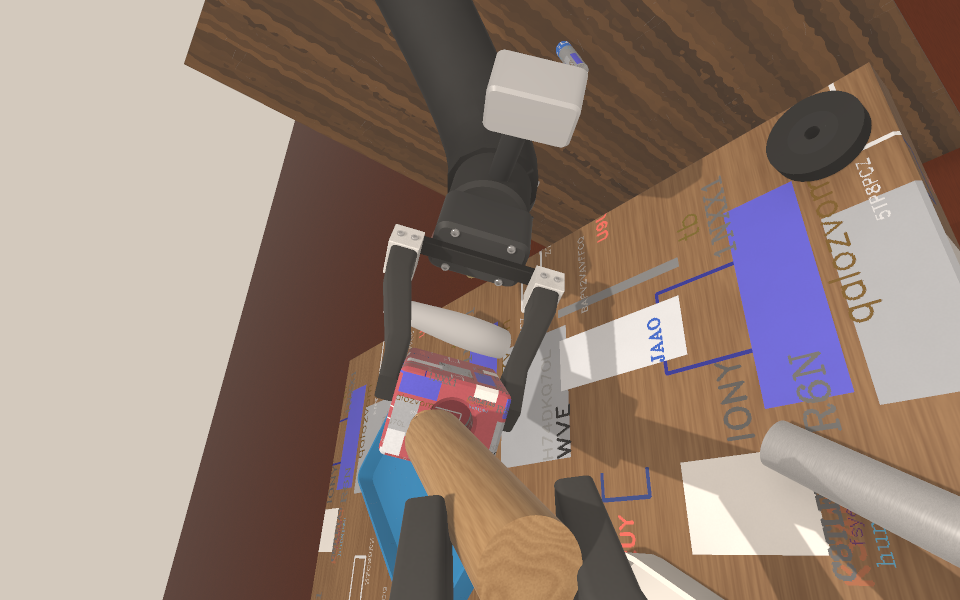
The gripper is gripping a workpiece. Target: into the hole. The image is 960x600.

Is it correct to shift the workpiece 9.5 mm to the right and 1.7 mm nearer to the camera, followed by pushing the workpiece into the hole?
Not yet. Swing the workpiece's rear end 10° to the left and 3° further from the camera, pivoting on its leading end. Then make that move, and guide it straight in.
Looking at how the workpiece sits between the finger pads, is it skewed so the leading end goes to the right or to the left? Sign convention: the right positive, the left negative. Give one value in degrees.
-14
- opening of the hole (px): (451, 422)
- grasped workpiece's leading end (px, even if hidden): (427, 429)
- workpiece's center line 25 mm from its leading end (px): (438, 444)
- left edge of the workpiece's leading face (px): (409, 430)
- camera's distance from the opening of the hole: 21.8 cm
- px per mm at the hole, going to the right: 2.5
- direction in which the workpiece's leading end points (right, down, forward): [-0.26, 0.03, 0.97]
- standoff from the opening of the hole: 2.6 mm
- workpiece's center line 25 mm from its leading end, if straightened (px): (426, 449)
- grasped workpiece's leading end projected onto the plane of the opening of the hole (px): (427, 427)
